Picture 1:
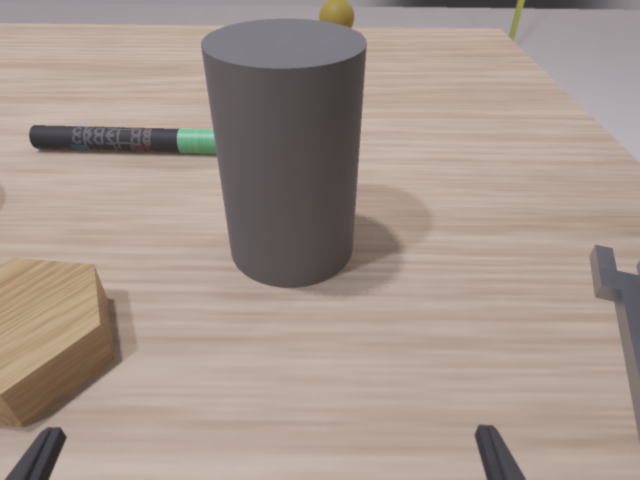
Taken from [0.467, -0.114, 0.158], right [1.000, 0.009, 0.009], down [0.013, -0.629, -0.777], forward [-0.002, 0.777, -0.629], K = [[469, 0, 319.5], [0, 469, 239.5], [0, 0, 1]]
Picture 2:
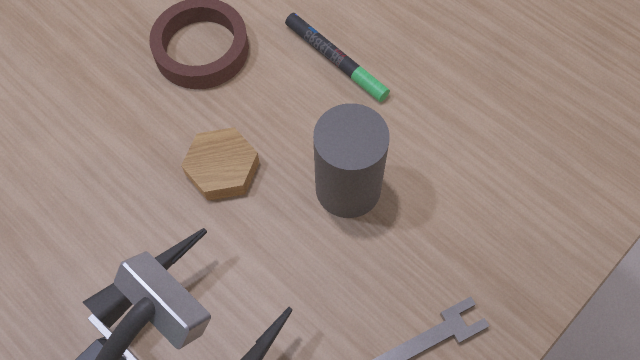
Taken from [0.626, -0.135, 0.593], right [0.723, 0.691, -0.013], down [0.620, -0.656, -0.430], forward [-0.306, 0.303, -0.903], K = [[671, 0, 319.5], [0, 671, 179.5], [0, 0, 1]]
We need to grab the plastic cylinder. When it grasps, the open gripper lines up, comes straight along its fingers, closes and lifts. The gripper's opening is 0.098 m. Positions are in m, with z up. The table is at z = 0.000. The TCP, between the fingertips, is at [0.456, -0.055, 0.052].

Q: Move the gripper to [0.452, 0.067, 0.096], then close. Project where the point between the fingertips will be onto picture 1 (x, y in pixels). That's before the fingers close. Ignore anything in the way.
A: [284, 67]

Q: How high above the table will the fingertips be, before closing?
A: 0.096 m

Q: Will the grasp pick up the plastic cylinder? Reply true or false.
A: true
